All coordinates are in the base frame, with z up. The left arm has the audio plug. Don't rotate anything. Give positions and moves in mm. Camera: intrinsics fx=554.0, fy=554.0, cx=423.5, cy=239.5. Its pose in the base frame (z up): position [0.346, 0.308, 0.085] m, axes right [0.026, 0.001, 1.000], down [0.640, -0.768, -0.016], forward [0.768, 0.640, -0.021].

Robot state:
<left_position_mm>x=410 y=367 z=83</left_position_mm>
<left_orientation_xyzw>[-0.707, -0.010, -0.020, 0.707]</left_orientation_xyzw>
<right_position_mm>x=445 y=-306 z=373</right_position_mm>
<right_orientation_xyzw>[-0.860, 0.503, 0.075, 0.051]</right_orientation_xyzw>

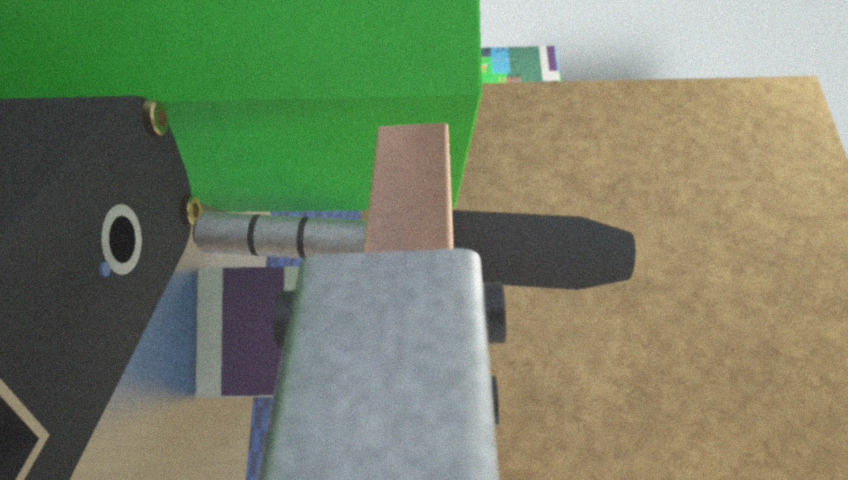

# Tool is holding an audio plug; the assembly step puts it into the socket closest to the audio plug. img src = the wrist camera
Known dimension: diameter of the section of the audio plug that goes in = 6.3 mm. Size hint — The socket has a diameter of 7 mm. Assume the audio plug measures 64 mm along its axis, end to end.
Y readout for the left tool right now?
367
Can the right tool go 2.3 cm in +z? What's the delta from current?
x=0 y=0 z=23
